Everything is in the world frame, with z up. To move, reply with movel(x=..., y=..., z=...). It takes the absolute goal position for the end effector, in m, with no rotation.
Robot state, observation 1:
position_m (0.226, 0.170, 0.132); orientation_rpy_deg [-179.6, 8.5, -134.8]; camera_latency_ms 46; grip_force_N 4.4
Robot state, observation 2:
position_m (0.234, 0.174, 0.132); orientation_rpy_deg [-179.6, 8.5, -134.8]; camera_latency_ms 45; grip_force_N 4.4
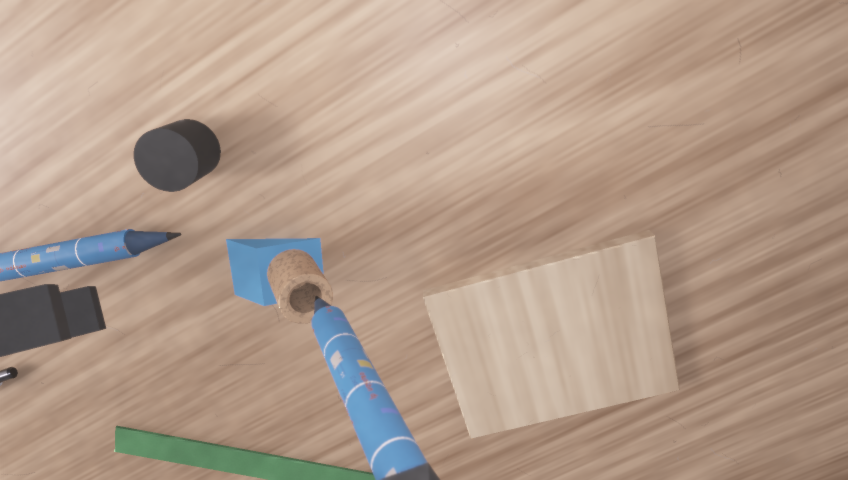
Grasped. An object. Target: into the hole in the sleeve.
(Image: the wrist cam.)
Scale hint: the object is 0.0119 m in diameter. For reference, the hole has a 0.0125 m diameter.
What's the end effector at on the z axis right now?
0.132 m
